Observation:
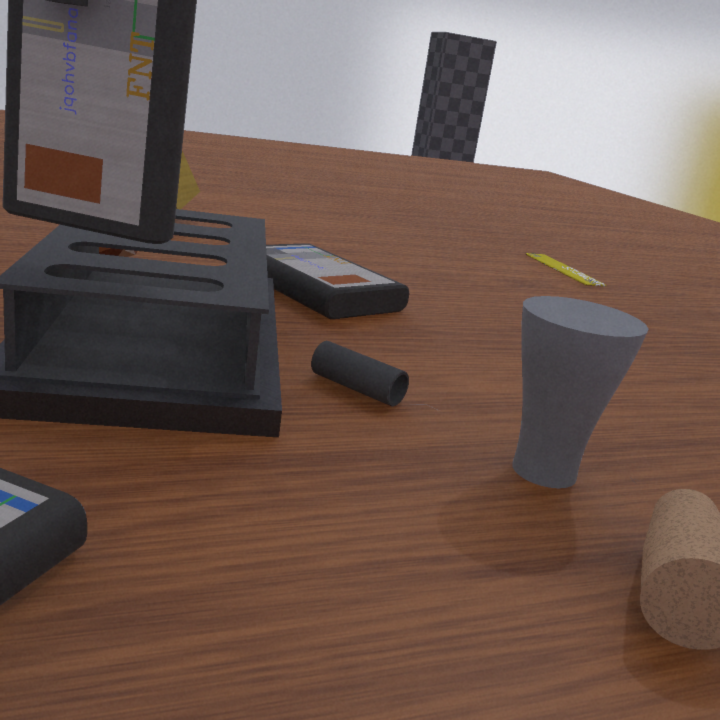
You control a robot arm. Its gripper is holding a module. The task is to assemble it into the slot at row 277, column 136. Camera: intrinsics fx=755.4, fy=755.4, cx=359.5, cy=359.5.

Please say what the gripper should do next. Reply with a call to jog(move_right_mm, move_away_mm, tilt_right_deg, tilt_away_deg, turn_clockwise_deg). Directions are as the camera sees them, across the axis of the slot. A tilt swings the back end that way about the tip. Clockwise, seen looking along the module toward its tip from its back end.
jog(14.6, -5.8, -3, -1, -17)
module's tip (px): (88, 226)
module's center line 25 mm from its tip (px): (93, 143)
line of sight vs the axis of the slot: 74 degrees
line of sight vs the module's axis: 78 degrees
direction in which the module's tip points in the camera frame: [-0.18, 0.93, 0.32]
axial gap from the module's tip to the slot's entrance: 14 mm
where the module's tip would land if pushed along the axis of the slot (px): (87, 269)
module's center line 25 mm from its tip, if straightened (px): (89, 142)
